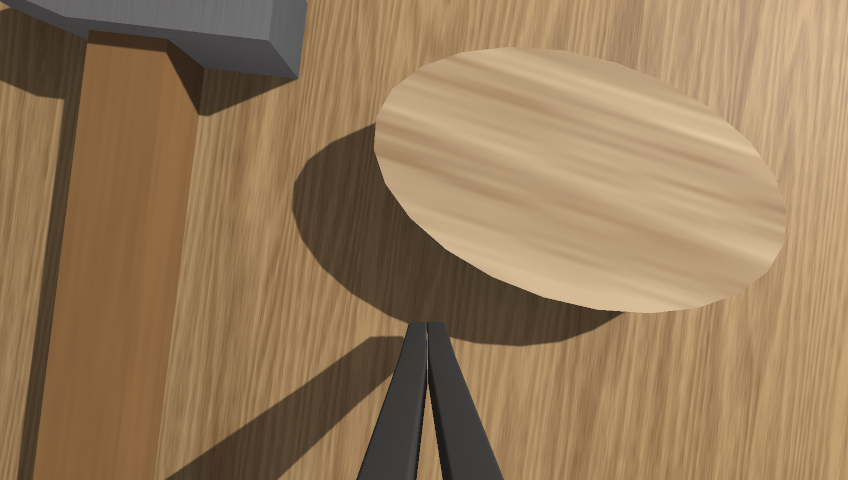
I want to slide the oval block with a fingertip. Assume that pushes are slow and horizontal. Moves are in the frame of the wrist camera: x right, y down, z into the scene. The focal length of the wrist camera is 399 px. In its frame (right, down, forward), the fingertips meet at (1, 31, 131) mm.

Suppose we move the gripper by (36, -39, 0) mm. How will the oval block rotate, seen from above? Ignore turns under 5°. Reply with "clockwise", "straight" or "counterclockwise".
straight
